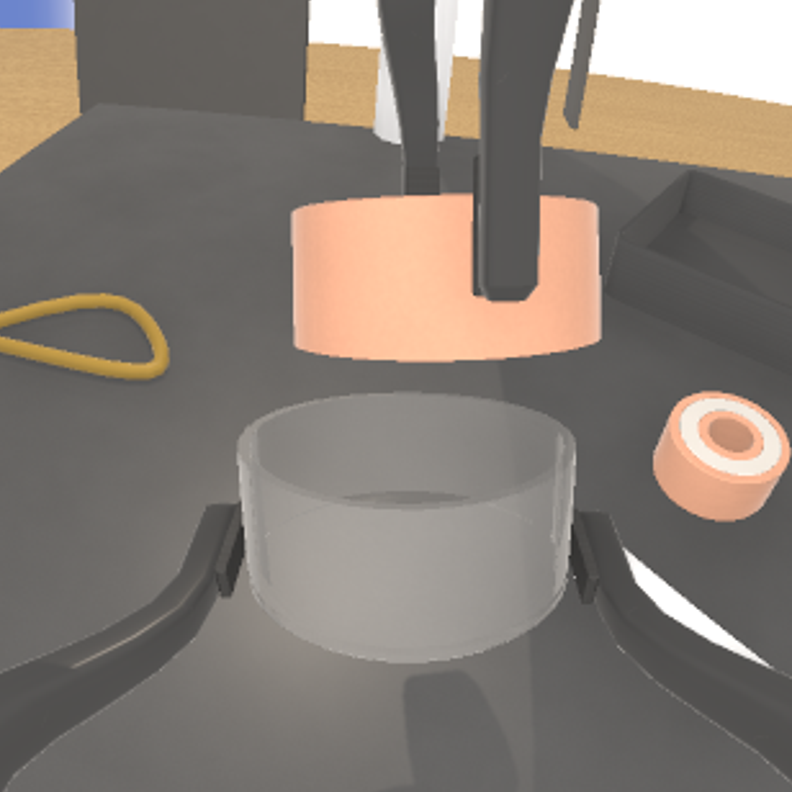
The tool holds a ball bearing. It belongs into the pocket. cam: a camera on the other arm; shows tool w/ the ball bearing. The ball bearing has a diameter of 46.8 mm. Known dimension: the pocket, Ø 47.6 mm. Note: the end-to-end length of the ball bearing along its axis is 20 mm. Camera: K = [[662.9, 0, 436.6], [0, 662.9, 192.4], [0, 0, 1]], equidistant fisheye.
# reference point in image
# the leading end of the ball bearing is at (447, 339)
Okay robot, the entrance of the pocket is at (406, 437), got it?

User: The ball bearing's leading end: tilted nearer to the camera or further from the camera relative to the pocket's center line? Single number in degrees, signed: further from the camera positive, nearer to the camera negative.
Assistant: -5

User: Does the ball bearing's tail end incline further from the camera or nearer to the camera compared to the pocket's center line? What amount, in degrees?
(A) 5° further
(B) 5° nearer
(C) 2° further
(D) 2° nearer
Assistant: A

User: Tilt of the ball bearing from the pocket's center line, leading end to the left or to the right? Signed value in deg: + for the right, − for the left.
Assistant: 1

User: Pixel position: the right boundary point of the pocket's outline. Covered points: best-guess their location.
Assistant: (560, 435)

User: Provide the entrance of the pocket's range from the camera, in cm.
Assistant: 10.3 cm

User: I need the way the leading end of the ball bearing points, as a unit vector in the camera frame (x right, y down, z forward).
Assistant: [0.02, 0.99, -0.11]

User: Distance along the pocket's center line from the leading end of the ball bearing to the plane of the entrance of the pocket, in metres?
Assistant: 0.0148 m

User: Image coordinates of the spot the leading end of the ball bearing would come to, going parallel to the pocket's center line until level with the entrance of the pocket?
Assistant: (446, 430)

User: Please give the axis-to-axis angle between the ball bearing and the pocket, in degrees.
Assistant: 5
